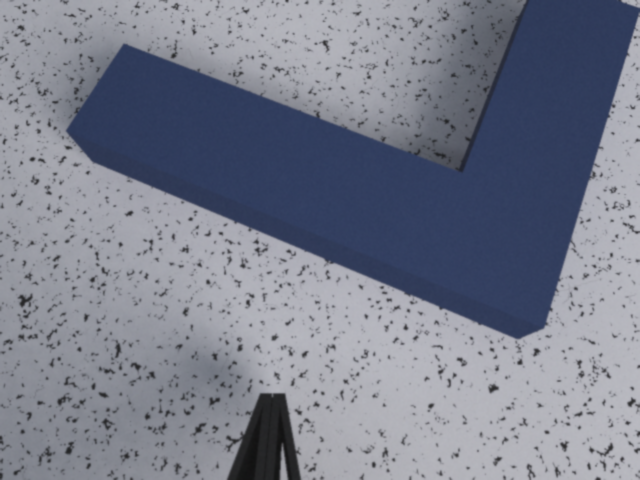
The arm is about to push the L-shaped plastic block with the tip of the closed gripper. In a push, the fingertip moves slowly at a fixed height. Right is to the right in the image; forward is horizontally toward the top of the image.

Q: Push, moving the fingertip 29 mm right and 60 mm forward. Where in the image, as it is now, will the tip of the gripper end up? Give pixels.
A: [390, 174]

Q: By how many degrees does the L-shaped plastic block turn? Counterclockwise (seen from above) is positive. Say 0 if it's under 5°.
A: 0
